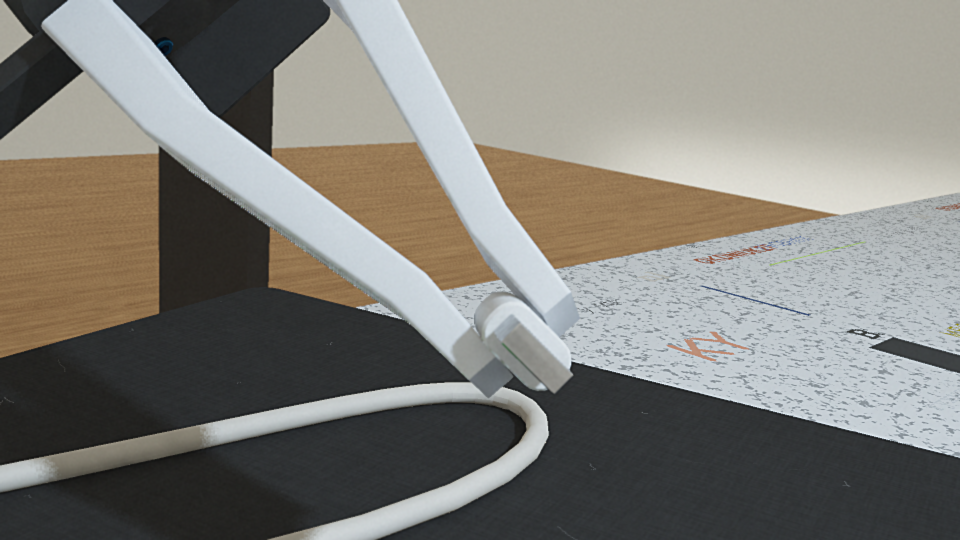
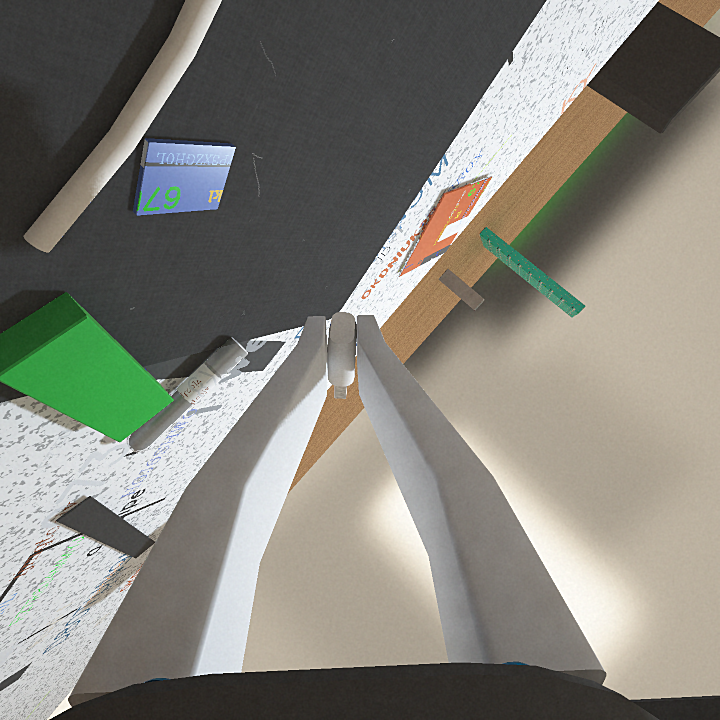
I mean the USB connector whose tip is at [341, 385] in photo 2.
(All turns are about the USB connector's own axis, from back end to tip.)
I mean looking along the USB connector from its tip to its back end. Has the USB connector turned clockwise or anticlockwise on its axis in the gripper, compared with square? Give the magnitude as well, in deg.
5 deg anticlockwise
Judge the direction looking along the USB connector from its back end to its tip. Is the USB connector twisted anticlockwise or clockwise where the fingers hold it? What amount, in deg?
5 deg clockwise
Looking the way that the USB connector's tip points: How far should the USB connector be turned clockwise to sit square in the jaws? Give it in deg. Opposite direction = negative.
-5
